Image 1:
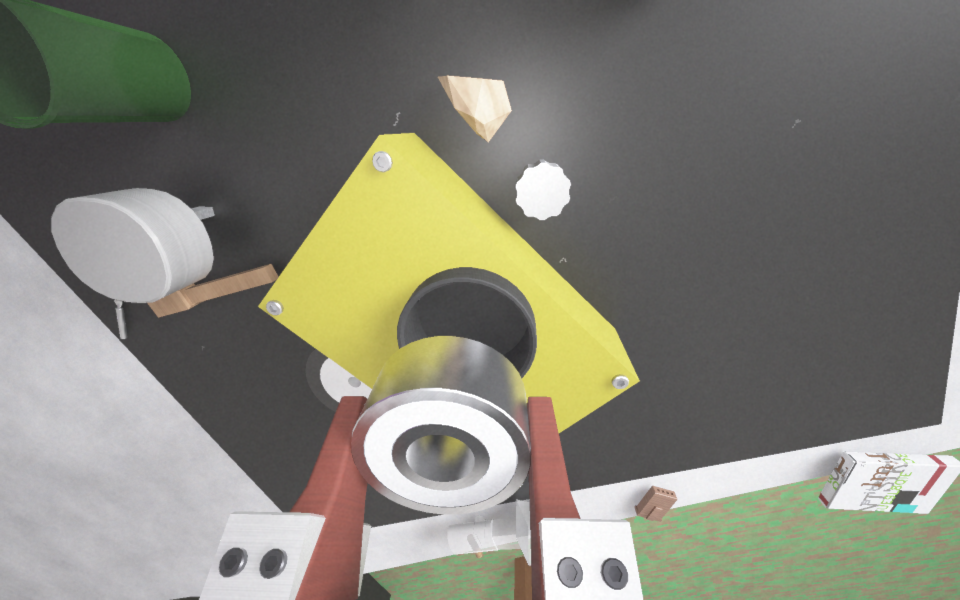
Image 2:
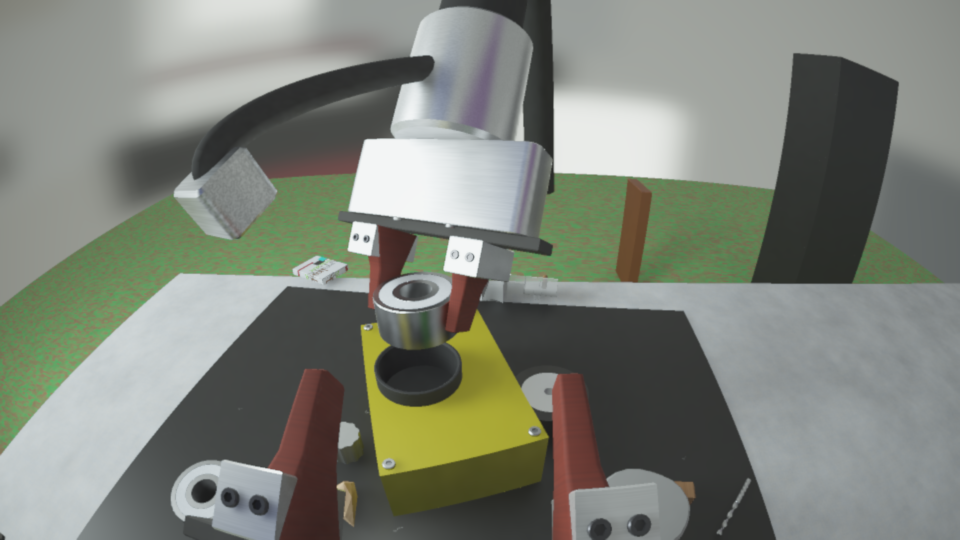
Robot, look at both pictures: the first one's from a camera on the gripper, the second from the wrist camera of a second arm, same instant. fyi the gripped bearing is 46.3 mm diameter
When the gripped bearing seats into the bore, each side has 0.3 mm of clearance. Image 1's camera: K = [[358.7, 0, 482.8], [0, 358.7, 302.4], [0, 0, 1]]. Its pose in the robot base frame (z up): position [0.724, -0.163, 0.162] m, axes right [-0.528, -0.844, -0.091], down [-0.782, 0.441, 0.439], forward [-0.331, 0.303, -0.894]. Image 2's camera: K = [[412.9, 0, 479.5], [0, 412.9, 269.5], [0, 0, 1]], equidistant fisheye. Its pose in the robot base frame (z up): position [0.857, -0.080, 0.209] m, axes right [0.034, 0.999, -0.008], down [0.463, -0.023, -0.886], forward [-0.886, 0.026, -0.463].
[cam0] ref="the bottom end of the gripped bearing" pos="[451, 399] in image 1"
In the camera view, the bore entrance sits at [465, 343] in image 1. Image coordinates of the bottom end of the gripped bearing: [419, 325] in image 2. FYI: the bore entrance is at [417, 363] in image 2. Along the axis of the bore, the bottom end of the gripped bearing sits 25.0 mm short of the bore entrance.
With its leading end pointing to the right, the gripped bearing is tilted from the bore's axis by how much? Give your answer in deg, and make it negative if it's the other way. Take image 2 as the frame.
1
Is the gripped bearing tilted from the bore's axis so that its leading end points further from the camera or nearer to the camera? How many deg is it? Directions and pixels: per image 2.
Nearer, 3°
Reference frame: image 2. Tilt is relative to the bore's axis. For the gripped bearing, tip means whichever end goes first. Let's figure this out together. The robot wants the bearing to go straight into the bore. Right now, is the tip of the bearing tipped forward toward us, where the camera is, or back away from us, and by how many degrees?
Forward toward us, 3 degrees.
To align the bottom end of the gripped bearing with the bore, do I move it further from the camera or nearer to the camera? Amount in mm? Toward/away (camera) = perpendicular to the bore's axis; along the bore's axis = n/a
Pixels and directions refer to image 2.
Nearer, 2.5 mm
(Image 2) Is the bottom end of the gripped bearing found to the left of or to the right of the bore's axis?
Right
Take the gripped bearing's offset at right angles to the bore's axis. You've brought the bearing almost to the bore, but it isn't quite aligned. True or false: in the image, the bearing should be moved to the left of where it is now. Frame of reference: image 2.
True
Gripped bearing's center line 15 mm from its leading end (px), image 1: [444, 437]
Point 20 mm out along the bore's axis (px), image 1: [457, 377]
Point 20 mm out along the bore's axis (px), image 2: [414, 335]
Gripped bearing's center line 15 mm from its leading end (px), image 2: [417, 301]
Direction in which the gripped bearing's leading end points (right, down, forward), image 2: [0.04, 0.90, 0.42]
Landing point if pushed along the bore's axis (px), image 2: [423, 359]
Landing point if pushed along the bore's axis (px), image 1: [462, 353]
